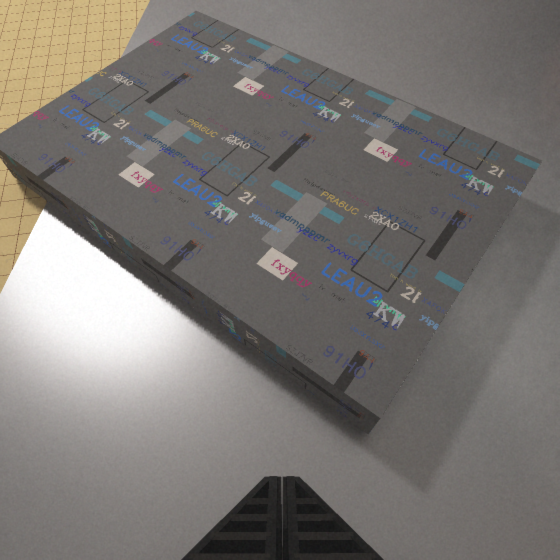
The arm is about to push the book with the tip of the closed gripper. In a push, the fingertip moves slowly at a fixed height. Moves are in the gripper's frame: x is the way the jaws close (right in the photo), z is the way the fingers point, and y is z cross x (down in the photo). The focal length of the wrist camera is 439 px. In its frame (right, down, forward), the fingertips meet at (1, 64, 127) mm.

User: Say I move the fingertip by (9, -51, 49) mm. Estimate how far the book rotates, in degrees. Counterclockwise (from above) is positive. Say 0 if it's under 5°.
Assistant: 13
